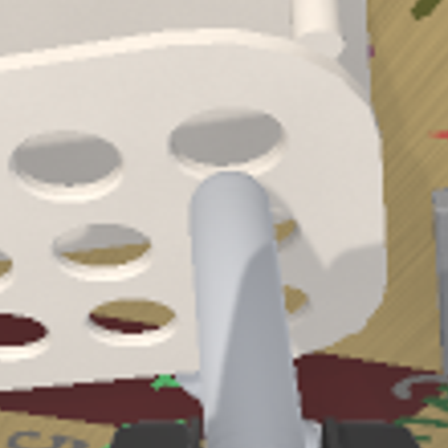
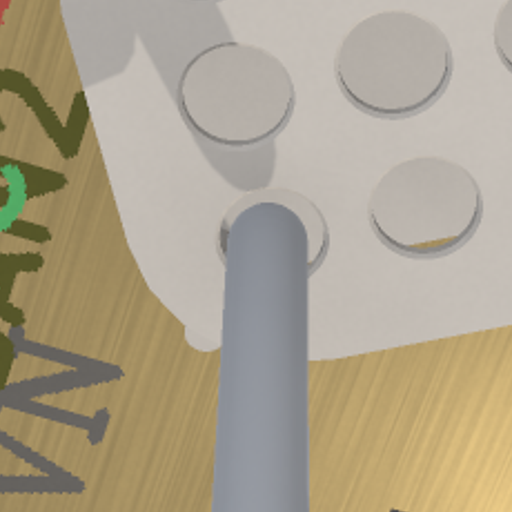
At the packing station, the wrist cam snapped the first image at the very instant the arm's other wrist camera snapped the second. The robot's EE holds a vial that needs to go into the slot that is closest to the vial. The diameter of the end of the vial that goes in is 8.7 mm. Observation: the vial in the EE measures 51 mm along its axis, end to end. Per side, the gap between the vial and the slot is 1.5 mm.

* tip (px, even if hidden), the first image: (227, 188)
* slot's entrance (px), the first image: (227, 146)
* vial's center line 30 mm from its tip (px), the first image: (247, 378)
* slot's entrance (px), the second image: (272, 238)
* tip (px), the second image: (268, 214)
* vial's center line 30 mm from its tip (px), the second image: (261, 455)
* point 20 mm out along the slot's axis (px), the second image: (267, 337)
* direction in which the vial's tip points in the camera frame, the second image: [0.01, -0.59, 0.81]
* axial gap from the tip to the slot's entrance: 2.3 mm
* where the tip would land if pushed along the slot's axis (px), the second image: (269, 204)
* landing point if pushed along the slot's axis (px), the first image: (226, 170)
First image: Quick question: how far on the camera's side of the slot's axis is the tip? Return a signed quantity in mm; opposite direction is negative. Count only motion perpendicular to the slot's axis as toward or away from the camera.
-4.3
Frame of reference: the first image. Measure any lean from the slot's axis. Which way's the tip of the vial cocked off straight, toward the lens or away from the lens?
Away
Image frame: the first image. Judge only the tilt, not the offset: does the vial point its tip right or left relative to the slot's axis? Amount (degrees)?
left, 2°
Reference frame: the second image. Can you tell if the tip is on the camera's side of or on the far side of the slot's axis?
camera's side
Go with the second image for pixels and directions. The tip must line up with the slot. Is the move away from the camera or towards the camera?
away
